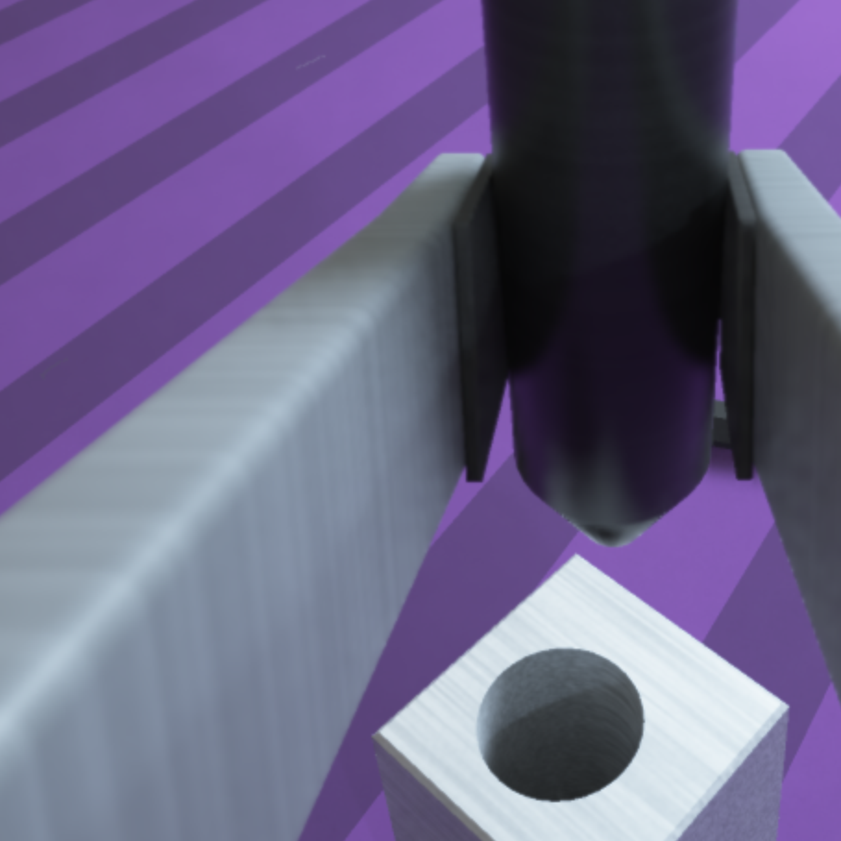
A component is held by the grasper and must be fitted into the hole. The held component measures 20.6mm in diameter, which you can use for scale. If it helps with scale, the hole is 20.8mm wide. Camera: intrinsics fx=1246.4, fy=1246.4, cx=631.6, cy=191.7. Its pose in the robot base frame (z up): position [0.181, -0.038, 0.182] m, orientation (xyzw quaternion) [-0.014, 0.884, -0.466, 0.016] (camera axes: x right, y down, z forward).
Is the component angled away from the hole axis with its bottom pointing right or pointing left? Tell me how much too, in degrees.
1 deg left
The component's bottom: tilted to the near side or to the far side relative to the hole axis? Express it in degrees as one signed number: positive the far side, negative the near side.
1
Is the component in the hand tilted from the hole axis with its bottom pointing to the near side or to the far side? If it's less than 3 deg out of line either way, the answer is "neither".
neither
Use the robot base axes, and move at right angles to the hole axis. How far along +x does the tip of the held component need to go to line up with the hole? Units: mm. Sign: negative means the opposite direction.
7.2
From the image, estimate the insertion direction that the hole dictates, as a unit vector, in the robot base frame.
[0.00, 0.00, -1.00]
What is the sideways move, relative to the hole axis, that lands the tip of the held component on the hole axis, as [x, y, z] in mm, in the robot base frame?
[7.2, 2.4, 0.0]
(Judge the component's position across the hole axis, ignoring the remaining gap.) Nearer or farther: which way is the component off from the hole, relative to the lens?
Farther
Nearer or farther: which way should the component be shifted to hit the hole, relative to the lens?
Nearer
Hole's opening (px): [560, 720]
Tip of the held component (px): [613, 522]
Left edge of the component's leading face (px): [583, 524]
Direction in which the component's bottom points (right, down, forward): [0.00, 0.82, 0.58]
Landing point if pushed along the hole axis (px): [619, 704]
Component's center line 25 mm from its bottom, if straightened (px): [607, 350]
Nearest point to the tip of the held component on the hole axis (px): [545, 538]
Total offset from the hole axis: 7.6 mm
